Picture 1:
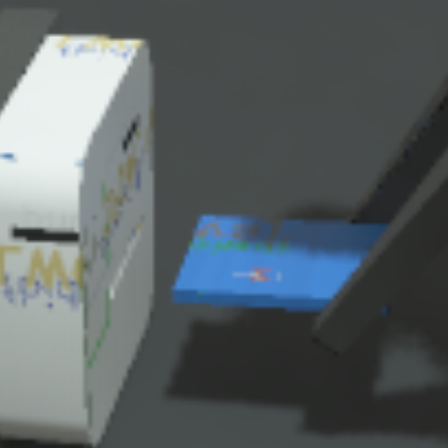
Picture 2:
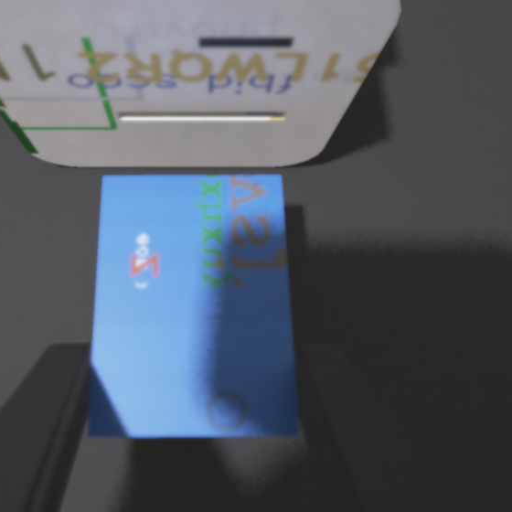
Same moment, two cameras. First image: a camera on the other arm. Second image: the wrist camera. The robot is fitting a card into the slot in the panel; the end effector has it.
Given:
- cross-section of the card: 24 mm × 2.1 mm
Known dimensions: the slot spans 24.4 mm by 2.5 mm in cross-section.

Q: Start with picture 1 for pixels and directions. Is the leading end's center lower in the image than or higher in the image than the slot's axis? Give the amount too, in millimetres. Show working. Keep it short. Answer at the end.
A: Leading end at (187, 257), slot at (126, 255)
Gap along the axis ≈ 9.9 mm
Pushed straight in, it lands at (124, 252)
Its miss has a component of 2.4 px up in the image
Scale that way ≈ 6.53 px/mm
Offset = 2.4 / 6.53 = 0.4 mm
Final answer: higher, 0.4 mm
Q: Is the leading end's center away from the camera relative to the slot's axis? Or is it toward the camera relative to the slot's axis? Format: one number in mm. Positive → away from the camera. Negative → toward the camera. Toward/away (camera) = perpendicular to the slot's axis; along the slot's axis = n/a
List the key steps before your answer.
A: Picture 1: leading end at (187, 257), slot at (126, 255)
Picture 2: leading end at (192, 177), slot at (201, 115)
Let g be the gap along the axis, d the offset away from picture 1's camera, and s the offset downward in picture 1
s ≈ -0.4 mm
In picture 1 it looks 9.4 mm out along the axis: 0.98 g + 0.2 d = 9.4
In picture 2 it looks -1.3 mm across the axis (right is positive): 0.87 d - 0.5 s = -1.3
Solving: g = 9.9 mm, d = -1.7 mm
Final answer: -1.7
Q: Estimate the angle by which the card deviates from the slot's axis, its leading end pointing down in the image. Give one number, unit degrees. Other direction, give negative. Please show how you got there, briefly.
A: Leading end at (187, 257)
20 mm back along its center line: (317, 264)
If it were straight, that would be at (317, 267)
The difference has a component of 2.9 px up in the image
At about 6.69 px/mm, that's 2.9 / 6.69 = 0.4 mm
Its back end leans asin(0.4 / 20) = 1° that way, so its leading end points down in the image
Final answer: 1
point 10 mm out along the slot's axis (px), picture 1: (189, 260)
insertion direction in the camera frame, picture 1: [-0.97, -0.11, 0.21]
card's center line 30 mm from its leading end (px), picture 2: (193, 417)
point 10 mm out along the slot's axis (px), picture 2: (201, 180)
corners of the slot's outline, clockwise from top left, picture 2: (115, 111), (286, 111), (283, 119), (118, 119)
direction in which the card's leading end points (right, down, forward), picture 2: [-0.01, -0.94, 0.35]
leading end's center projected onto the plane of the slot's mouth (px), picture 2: (192, 112)
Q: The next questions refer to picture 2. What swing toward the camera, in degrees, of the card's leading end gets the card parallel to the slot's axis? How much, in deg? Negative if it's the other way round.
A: 1
